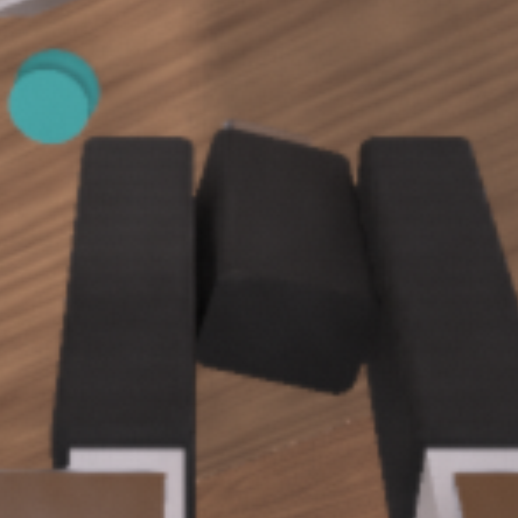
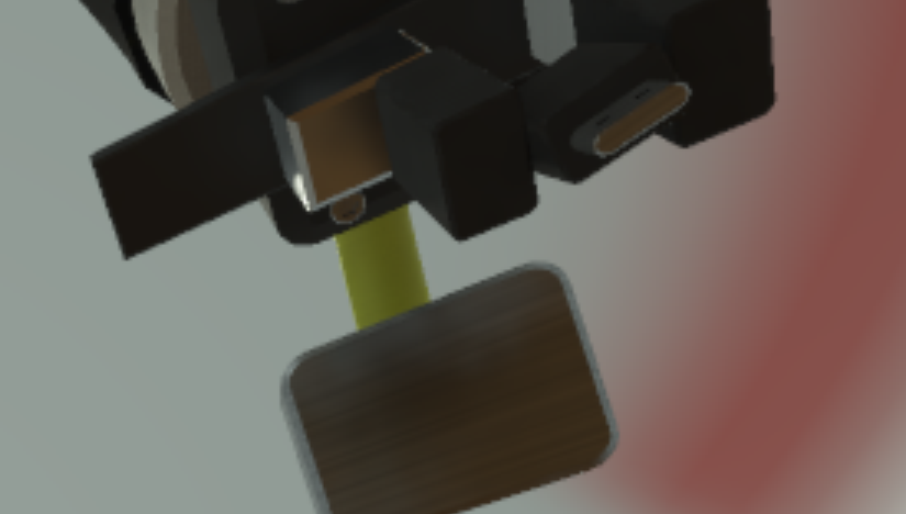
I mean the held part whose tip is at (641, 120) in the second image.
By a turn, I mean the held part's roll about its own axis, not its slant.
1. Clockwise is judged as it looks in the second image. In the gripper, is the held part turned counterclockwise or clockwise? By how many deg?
Counterclockwise, 15 degrees
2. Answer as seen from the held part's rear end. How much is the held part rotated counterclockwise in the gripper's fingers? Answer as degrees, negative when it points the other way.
-15
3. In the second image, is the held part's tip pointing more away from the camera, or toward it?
Toward
